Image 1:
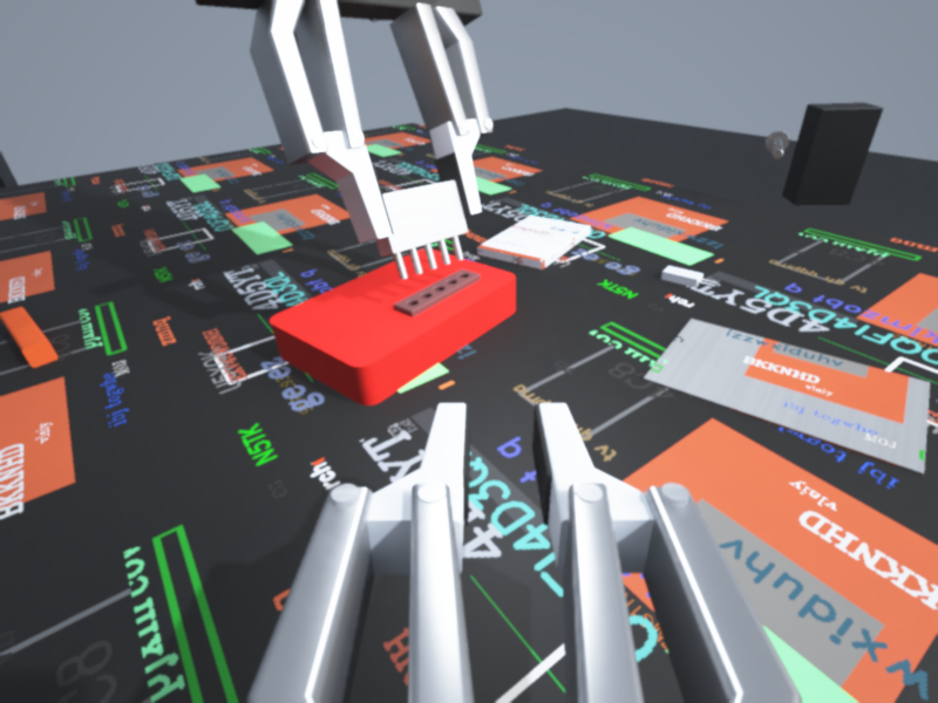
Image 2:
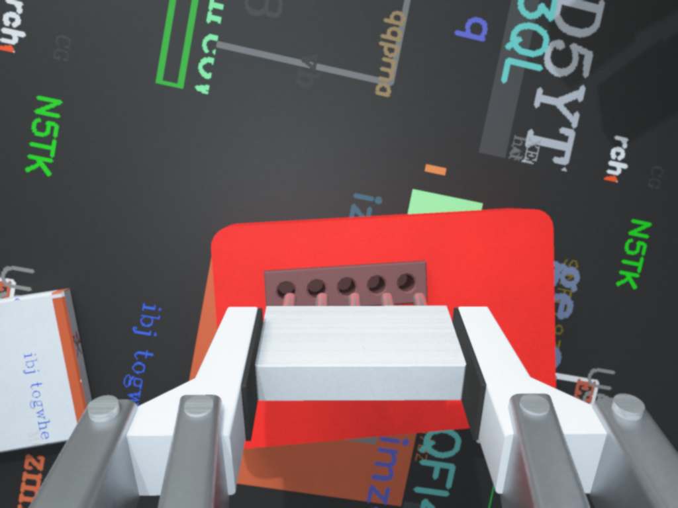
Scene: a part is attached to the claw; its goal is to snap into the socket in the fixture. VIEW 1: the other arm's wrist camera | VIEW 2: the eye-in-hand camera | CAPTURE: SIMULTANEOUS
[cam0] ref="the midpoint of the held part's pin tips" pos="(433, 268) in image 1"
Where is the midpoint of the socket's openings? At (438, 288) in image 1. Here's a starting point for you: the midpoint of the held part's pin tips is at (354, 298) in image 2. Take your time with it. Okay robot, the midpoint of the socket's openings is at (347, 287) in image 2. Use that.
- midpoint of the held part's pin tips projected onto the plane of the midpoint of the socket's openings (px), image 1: (435, 288)
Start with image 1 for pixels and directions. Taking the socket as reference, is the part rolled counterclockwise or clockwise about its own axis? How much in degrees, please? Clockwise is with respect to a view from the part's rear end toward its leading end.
clockwise, 2°
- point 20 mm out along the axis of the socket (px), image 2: (356, 300)
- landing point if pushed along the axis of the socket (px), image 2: (350, 292)
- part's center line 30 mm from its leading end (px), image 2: (359, 375)
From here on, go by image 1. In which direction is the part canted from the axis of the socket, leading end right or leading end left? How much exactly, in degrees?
right, 10°
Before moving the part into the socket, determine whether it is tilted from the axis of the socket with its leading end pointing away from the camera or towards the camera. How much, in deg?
towards, 19°
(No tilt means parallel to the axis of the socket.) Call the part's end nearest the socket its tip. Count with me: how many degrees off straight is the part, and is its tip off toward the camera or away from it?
19 degrees, toward the camera.
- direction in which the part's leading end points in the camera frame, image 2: [-0.01, -0.45, 0.89]
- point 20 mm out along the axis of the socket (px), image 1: (434, 244)
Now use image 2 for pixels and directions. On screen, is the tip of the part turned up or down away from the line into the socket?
up
